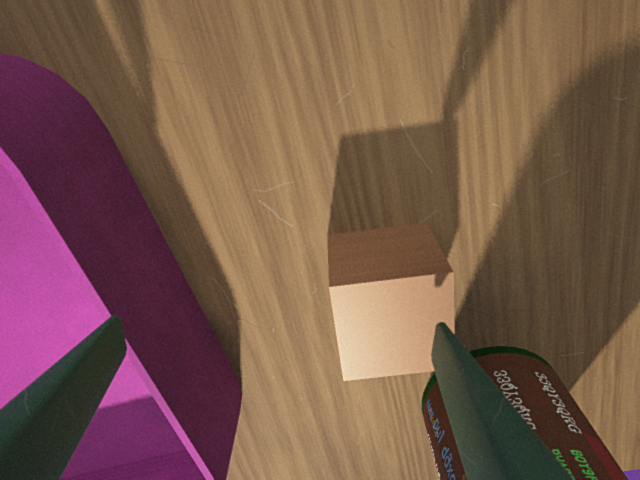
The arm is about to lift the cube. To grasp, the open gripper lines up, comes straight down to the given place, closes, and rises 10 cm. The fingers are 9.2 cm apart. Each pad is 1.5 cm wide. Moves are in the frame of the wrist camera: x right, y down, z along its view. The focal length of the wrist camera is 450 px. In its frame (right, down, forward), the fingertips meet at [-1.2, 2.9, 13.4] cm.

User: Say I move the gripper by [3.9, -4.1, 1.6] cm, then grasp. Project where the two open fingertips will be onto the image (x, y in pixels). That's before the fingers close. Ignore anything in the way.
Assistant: [261, 198] and [537, 205]

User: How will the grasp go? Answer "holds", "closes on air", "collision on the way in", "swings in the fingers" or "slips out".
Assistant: closes on air
